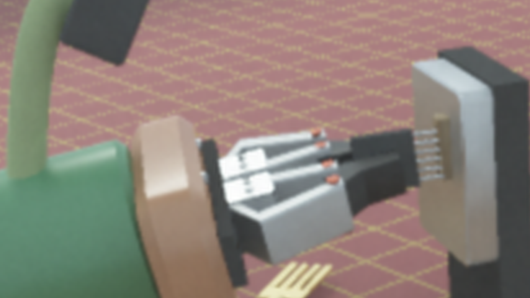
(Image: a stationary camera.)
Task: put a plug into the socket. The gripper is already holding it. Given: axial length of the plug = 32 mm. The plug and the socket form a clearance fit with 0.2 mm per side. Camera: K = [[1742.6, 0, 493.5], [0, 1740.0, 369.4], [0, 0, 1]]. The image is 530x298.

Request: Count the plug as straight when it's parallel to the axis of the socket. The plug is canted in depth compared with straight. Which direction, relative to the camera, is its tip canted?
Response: Toward the camera
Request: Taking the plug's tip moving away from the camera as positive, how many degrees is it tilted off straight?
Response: -20°
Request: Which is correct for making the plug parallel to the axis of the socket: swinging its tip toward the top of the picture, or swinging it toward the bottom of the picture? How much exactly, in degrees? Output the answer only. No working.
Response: 1° up
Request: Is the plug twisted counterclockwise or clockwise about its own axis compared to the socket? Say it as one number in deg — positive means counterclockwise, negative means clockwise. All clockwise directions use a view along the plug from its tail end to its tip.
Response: 2
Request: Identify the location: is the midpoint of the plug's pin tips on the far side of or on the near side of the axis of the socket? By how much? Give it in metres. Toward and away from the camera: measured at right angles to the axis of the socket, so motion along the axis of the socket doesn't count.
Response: Can't tell exactly from this view: somewhere between 0.0070 m to the near side and 0.0050 m to the far side. A closer look or another angle would help.
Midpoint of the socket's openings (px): (437, 148)
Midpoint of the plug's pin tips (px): (439, 153)
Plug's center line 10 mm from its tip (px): (413, 157)
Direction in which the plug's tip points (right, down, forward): [0.99, -0.14, 0.01]
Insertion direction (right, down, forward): [0.92, -0.20, 0.35]
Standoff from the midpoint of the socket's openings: 0.0011 m
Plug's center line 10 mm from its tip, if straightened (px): (415, 158)
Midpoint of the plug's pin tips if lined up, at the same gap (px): (434, 148)
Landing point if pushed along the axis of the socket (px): (442, 153)
